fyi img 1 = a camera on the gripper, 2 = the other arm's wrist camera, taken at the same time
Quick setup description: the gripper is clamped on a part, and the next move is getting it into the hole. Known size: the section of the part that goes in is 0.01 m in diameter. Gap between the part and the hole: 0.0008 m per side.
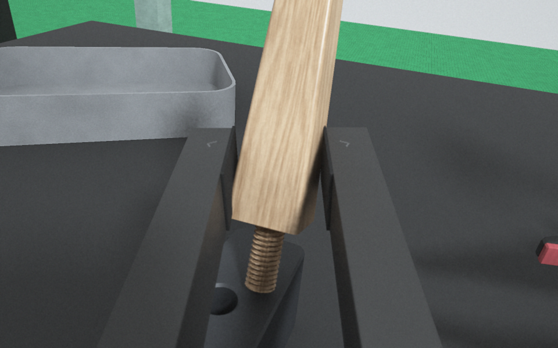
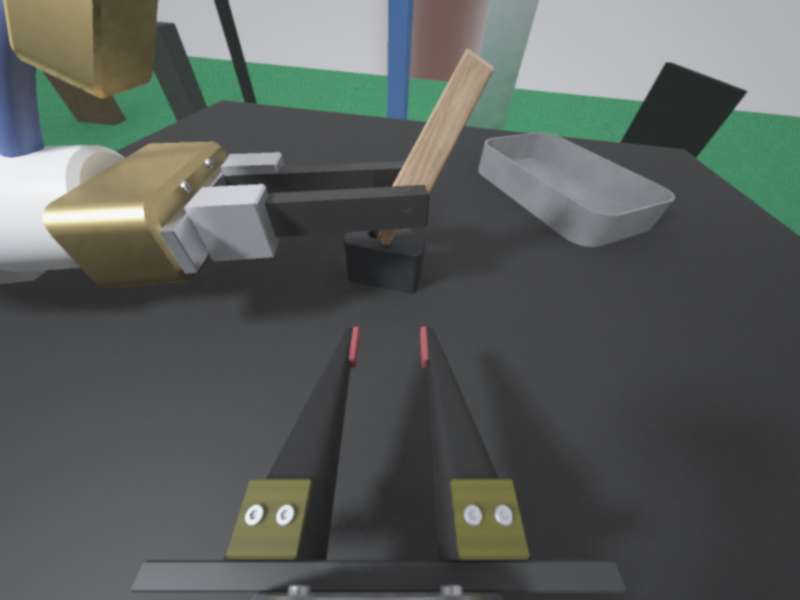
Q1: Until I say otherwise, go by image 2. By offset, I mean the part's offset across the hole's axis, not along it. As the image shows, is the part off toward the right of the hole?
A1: Yes

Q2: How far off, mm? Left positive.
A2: -5.1 mm

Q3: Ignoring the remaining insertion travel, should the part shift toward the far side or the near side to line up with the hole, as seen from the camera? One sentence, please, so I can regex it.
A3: It should shift toward the far side.

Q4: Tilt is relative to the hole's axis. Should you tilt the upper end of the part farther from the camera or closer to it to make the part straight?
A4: farther

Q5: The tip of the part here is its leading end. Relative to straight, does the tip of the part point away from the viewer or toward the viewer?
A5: away

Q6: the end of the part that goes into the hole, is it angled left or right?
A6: left

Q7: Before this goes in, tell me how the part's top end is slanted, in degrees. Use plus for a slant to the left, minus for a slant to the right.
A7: -22.3°

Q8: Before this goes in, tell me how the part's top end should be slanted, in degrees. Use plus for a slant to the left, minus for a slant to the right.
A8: +22.3°
